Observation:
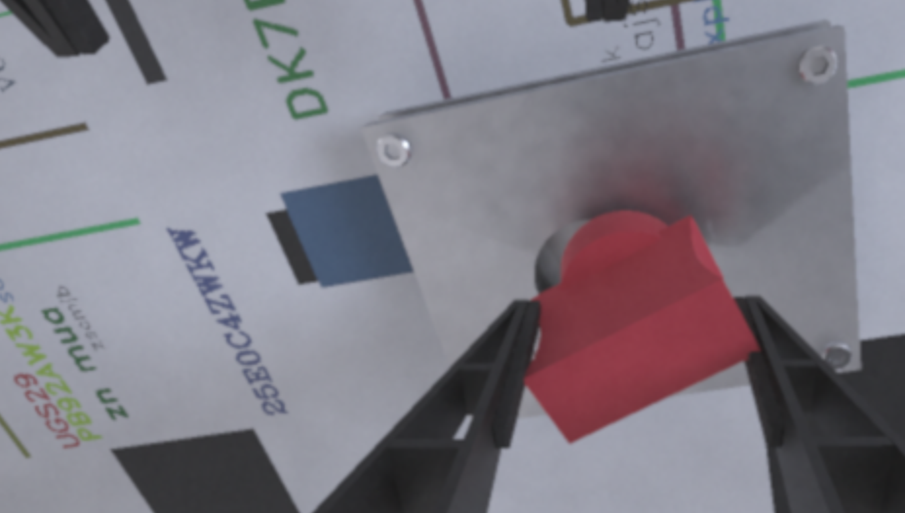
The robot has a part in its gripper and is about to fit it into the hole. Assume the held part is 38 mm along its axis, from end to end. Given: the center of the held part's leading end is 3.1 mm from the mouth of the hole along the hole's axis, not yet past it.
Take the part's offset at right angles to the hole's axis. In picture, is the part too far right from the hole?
Yes

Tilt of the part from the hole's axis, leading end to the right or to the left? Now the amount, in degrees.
5.5° left

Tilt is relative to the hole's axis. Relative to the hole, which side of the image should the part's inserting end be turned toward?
Right

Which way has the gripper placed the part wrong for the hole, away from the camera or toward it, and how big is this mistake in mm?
Toward the camera, 4.5 mm.

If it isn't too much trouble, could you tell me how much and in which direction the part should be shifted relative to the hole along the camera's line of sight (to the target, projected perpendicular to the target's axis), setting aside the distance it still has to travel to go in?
4.5 mm away from the camera

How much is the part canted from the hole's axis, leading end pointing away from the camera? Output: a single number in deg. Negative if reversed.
1.4

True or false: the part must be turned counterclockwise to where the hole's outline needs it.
False

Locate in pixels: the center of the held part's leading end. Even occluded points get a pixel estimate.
[623, 267]

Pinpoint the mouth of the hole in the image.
[596, 277]

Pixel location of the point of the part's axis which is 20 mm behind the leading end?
[631, 312]

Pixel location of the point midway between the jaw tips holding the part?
[636, 307]

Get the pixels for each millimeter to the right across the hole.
4.6

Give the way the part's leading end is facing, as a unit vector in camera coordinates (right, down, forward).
[-0.06, -0.43, 0.90]

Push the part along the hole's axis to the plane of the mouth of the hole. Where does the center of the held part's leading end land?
[623, 261]

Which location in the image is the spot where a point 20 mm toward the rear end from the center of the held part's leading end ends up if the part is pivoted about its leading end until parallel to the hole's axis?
[621, 314]

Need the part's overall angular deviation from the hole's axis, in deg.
5.6
